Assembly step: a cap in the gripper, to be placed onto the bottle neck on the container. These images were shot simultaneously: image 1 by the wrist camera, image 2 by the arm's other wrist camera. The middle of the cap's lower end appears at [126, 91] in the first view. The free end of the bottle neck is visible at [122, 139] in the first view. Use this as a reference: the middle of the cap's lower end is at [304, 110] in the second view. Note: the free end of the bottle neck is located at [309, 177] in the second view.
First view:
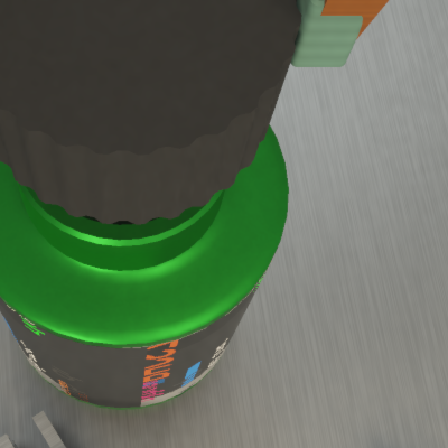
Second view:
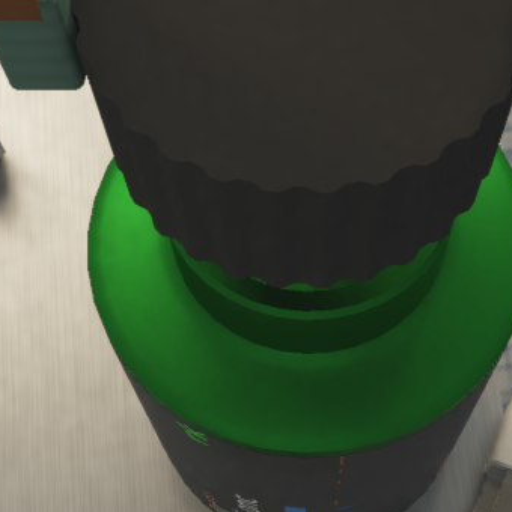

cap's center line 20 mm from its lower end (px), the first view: [126, 11]
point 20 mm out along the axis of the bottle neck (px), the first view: [122, 77]
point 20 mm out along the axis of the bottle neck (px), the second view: [310, 93]
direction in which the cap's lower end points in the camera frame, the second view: [0.00, 0.29, 0.96]
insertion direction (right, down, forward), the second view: [0.00, 0.29, 0.96]
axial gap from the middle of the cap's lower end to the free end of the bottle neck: 16.2 mm
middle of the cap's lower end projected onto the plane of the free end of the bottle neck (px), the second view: [304, 177]
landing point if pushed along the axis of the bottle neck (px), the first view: [126, 140]
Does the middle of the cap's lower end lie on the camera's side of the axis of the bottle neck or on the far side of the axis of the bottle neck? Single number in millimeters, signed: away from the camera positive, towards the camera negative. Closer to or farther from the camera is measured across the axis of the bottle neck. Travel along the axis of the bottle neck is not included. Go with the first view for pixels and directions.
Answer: 0.0
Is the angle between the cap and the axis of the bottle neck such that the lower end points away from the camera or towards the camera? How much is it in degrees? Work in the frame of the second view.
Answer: 0.0°
